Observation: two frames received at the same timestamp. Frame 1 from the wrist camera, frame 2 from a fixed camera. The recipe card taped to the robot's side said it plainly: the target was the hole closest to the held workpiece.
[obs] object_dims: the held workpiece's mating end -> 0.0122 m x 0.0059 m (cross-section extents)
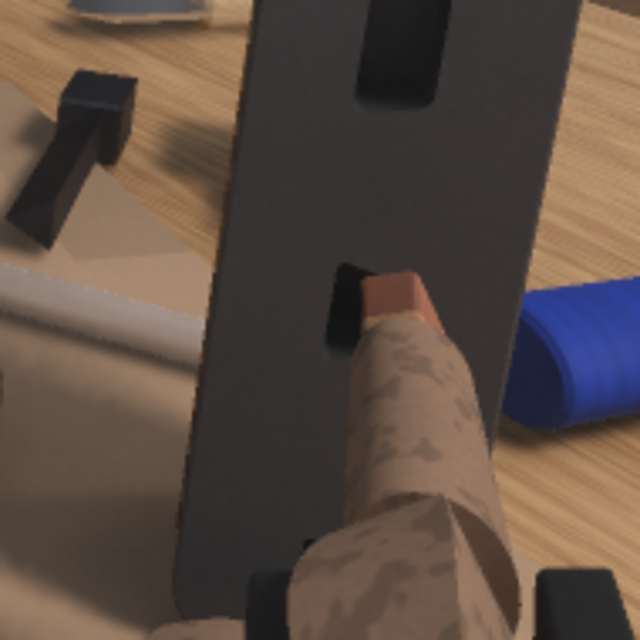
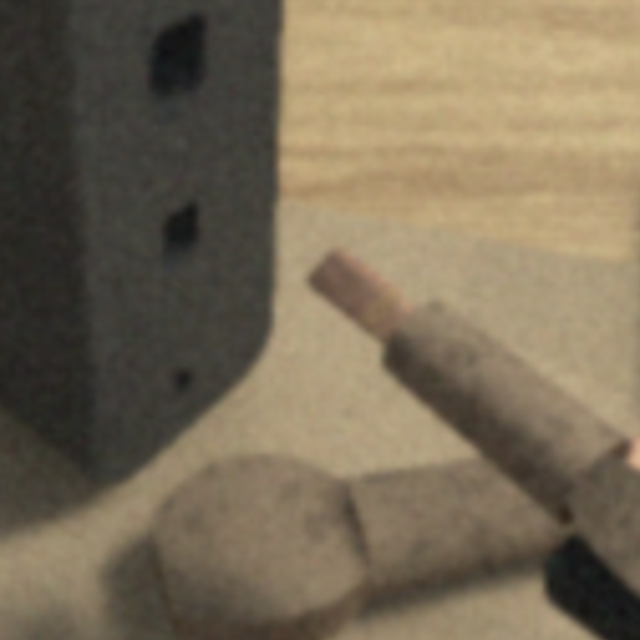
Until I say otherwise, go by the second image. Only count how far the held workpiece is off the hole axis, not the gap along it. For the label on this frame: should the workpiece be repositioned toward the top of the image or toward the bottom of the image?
Bottom
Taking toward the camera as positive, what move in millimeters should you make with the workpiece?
-8.3 mm
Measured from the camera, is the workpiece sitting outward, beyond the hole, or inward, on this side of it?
Inward
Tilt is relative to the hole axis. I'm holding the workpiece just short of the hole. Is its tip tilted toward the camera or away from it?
Toward the camera.
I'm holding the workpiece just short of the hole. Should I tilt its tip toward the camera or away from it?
Away from the camera.
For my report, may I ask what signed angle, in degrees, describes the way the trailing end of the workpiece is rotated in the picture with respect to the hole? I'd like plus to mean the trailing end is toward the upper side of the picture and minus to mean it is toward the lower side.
-2°
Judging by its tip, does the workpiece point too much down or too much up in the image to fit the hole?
up
